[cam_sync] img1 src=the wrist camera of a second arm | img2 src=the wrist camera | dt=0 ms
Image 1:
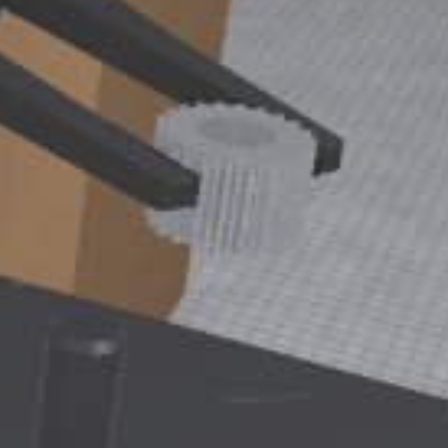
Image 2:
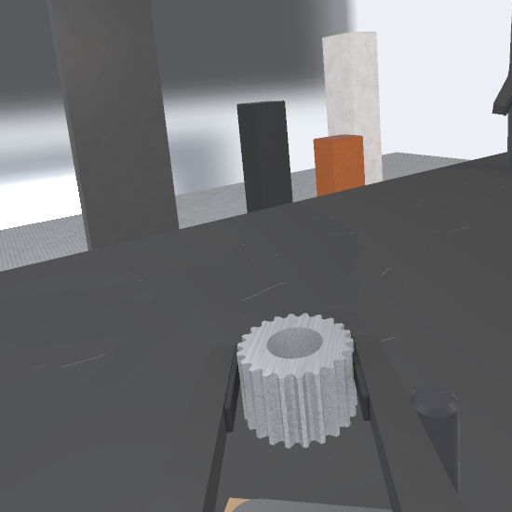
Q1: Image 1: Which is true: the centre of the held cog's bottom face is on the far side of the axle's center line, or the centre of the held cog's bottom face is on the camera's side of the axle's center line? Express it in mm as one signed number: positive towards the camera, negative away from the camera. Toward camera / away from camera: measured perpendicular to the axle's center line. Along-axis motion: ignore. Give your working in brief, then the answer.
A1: Image 1: lower end at (222, 222), axle at (88, 326)
Image 2: lower end at (300, 405), axle at (433, 395)
Let g be the gap along the axis, d the offset away from image 1's camera, and s the offset to the right in image 1
s ≈ 20.2 mm
In image 1 it looks 21.9 mm out along the axis: 0.87 g + 0.49 d - 0.02 s = 21.9
In image 2 it looks -5.0 mm out along the axis: 0.81 g - 0.52 d + 0.27 s = -5.0
Solving: g = 7.6 mm, d = 32.0 mm
Answer: -32.0
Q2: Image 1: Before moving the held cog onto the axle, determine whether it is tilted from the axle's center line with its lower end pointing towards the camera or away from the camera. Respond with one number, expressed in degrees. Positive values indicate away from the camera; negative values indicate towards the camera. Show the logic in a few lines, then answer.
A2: Lower end at (222, 222)
10 mm back along its center line: (230, 172)
If it were straight, that would be at (230, 172)
The difference has a component of 0.5 px away from the camera
At about 2.26 px/mm, that's 0.5 / 2.26 = 0.2 mm
Its top leans asin(0.2 / 10) = 1° that way, so its lower end points towards the camera
Answer: -1
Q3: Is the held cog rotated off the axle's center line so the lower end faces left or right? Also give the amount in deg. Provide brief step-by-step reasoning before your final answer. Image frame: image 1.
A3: Lower end at (222, 222)
10 mm back along its center line: (230, 172)
If it were straight, that would be at (230, 172)
The difference has a component of 0.5 px left
At about 5.64 px/mm, that's 0.5 / 5.64 = 0.1 mm
Its top leans asin(0.1 / 10) = 1° that way, so its lower end points right
Answer: 1° right
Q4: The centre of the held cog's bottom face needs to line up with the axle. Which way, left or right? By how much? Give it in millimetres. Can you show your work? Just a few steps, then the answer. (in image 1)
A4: Lower end at (222, 222), axle at (88, 326)
Gap along the axis ≈ 7.5 mm
Pushed straight on, it lands at (216, 258)
Its miss has a component of 116.3 px right
Scale that way ≈ 5.75 px/mm
Offset = 116.3 / 5.75 = 20.2 mm
Answer: 20.2 mm left
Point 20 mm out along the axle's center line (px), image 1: (102, 220)
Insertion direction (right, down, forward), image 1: [-0.10, 0.91, 0.39]
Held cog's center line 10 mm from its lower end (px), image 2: (297, 370)
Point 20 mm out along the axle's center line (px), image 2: (432, 329)
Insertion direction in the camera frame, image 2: [0.07, 0.98, 0.19]
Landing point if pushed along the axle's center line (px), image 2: (302, 430)
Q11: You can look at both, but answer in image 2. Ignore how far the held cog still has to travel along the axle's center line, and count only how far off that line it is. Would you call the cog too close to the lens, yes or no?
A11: Yes
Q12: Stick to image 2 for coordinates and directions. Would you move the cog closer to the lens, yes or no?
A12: No
